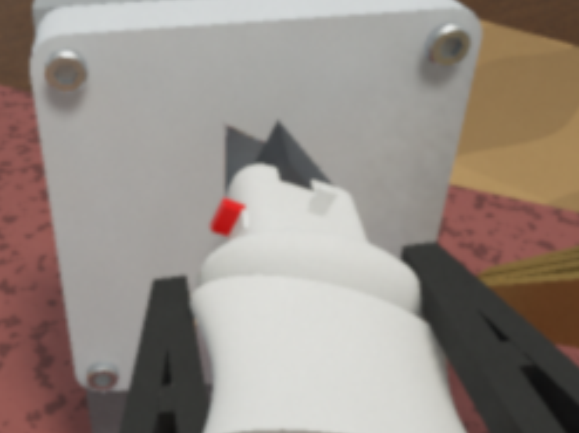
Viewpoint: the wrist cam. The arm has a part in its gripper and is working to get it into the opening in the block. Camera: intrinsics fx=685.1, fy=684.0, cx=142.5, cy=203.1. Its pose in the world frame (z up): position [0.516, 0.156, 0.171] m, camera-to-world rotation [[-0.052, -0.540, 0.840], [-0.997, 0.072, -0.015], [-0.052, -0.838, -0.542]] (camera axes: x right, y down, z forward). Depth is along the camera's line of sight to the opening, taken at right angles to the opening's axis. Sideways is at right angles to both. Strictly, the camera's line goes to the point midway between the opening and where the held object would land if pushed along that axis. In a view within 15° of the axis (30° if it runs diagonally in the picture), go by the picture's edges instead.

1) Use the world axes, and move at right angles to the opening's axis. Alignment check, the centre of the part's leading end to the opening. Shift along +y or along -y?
+y

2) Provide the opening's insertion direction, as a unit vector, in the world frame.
[1.00, 0.00, 0.00]

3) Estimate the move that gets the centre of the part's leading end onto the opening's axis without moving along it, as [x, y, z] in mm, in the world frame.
[0.0, 1.7, -6.9]

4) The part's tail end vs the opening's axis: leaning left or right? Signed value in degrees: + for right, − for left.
-6

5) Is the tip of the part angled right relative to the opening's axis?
yes

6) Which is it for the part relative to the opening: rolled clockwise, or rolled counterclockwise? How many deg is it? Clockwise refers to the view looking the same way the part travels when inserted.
clockwise, 22°

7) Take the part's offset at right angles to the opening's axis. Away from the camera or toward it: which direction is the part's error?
Toward the camera.

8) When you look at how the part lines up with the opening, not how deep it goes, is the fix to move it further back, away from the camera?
Yes

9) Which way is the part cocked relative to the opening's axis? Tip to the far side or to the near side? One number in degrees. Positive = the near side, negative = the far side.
2

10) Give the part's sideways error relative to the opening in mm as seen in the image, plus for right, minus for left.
+4 mm

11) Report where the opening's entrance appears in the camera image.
x=256, y=173

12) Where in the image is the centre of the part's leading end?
x=281, y=165

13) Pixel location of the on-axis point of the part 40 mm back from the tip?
x=332, y=375

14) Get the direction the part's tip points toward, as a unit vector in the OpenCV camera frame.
[0.03, -0.60, 0.80]

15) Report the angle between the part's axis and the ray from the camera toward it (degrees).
35°

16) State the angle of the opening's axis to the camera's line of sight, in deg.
33°

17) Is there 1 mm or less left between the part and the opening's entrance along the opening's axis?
no

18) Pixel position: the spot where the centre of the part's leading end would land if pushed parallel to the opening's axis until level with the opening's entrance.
x=268, y=136

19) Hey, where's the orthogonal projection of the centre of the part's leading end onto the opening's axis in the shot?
x=268, y=204

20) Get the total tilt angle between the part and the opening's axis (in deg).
6°
